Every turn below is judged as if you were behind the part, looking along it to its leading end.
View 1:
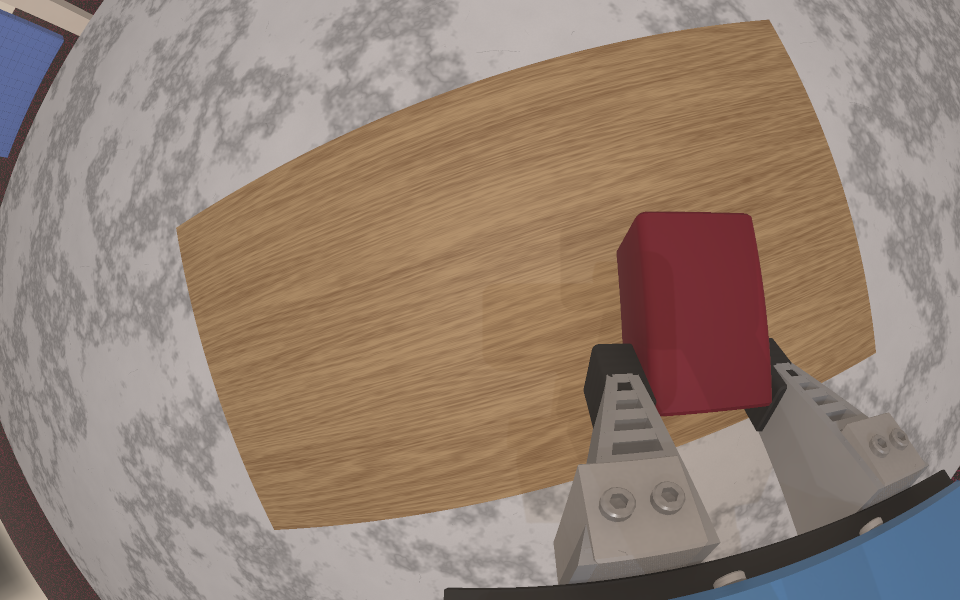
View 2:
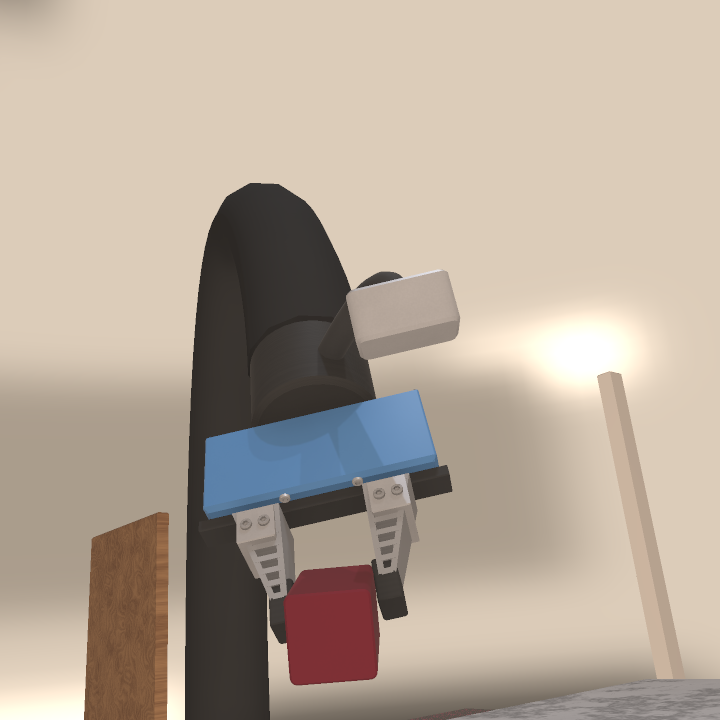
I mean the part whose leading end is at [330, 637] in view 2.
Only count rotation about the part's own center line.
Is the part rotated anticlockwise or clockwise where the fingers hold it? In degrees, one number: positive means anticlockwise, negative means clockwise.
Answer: 8
